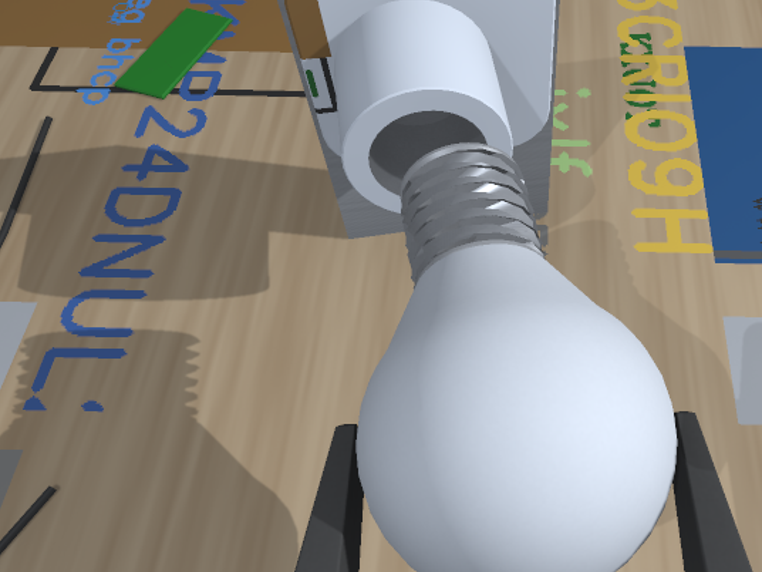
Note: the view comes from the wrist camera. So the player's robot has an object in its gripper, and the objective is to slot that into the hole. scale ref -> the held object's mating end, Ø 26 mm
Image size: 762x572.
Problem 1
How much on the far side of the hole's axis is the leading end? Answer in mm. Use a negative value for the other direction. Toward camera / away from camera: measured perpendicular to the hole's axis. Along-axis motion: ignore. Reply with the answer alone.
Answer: -8.6
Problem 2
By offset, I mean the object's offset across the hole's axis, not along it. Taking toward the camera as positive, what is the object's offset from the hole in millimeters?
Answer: 8.6 mm
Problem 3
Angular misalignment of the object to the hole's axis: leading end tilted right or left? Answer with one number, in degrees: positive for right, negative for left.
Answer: -1.1
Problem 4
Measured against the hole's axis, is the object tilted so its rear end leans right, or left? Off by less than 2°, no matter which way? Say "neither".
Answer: neither
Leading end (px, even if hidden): (460, 186)
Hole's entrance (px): (429, 158)
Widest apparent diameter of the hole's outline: 120 px
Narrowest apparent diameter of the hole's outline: 88 px
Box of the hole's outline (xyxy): [368, 110, 487, 200]
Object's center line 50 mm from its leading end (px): (508, 402)
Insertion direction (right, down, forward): [-0.19, -0.85, 0.50]
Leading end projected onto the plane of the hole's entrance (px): (449, 125)
